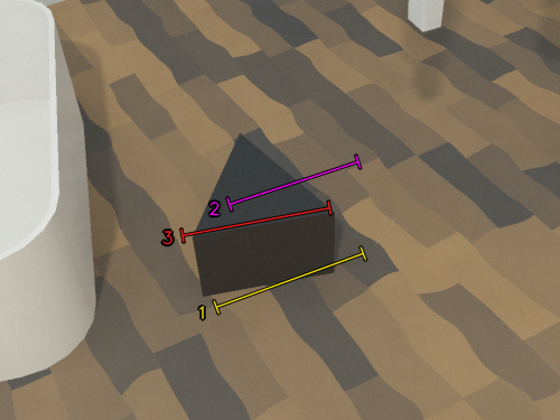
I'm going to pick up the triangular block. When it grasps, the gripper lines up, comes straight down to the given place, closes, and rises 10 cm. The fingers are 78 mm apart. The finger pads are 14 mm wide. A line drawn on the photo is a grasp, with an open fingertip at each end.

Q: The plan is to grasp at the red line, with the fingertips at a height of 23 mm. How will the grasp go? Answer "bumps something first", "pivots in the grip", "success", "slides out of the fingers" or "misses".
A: success
